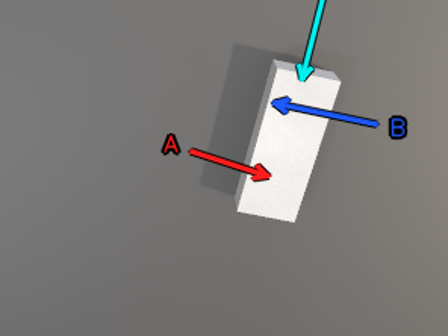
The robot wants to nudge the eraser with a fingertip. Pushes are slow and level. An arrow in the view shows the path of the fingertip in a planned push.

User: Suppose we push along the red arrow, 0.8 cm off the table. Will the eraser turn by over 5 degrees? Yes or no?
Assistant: Yes
